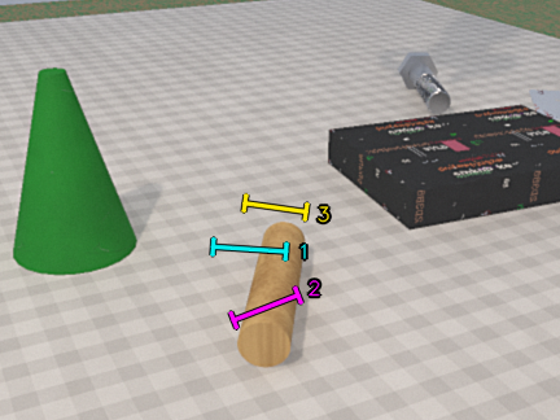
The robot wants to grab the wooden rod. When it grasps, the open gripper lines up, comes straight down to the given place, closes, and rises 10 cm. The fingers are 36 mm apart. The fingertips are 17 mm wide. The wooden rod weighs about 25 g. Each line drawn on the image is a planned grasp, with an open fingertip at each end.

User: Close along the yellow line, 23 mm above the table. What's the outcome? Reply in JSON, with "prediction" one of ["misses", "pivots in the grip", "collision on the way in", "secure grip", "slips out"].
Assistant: {"prediction": "misses"}
